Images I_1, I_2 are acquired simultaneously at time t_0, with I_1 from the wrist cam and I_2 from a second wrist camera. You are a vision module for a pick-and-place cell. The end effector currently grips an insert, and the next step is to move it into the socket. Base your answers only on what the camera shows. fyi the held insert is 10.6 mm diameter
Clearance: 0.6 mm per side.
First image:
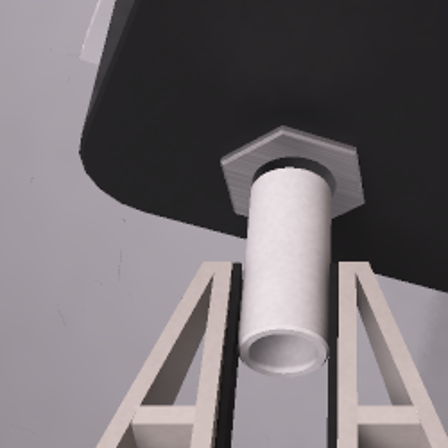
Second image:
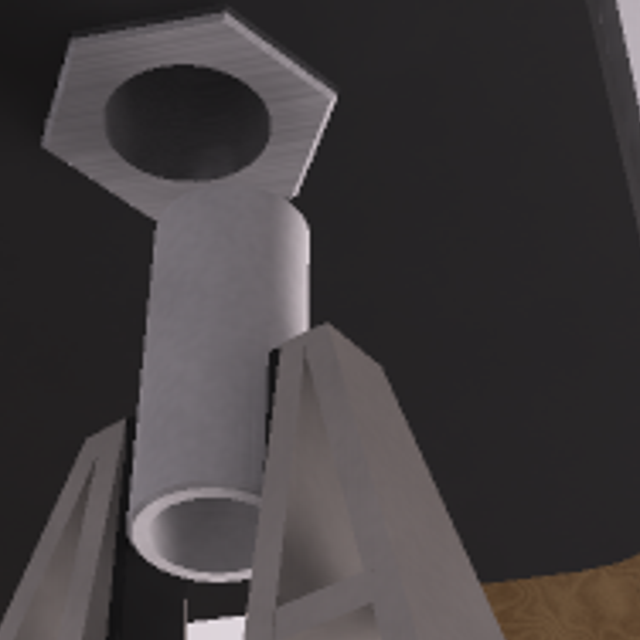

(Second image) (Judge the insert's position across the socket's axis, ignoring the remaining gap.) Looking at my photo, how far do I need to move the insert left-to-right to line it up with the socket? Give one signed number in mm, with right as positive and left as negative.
-4 mm
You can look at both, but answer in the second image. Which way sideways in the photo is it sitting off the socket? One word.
right
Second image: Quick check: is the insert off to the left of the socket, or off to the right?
It's off to the right.
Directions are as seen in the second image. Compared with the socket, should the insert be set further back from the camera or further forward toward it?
Further forward
